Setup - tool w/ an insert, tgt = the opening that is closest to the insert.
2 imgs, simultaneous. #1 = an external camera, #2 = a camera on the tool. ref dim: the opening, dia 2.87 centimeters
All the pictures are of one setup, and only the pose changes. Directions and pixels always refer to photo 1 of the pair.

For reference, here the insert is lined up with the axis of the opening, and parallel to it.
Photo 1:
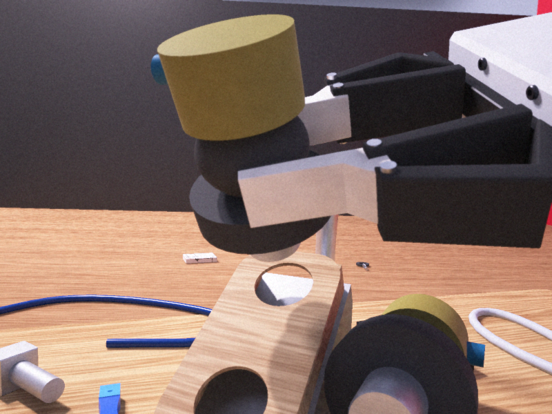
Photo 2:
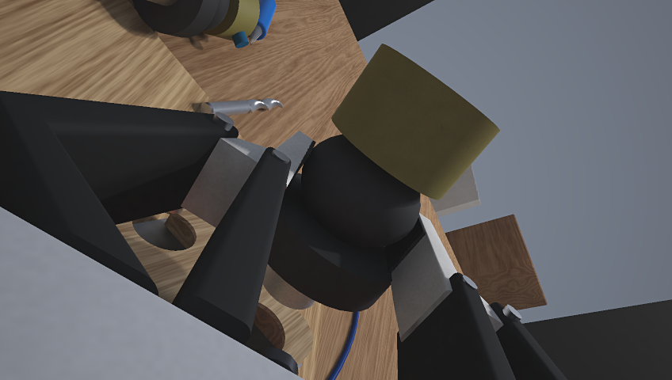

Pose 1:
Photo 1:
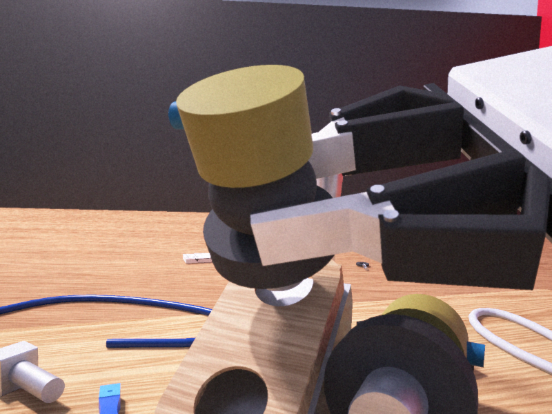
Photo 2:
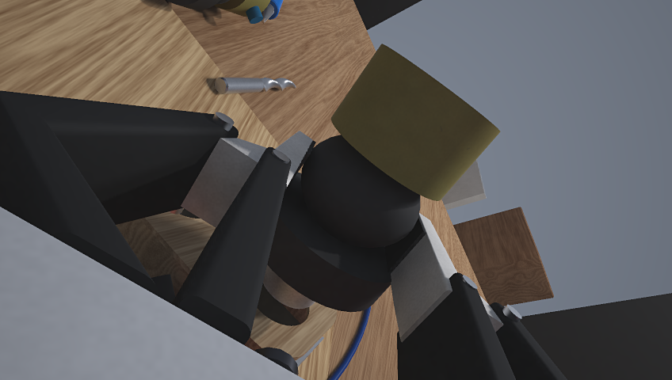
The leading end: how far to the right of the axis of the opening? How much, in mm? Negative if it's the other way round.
+1
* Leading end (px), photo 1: (282, 272)

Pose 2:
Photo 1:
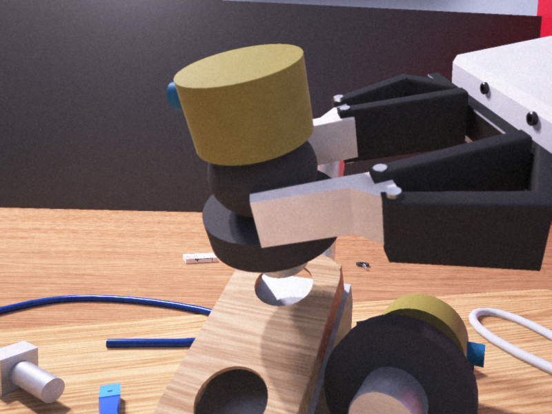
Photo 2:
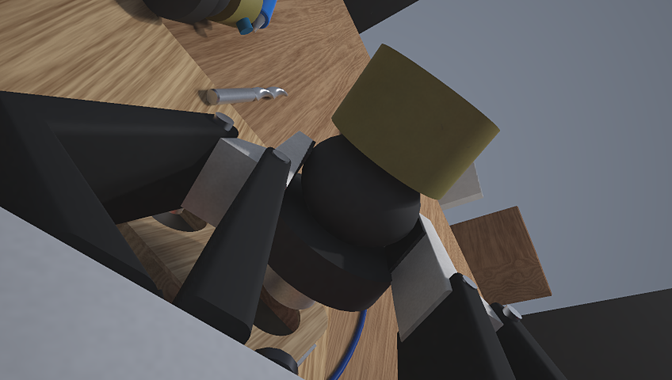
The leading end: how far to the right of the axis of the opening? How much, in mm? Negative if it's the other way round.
+2
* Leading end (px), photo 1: (283, 260)
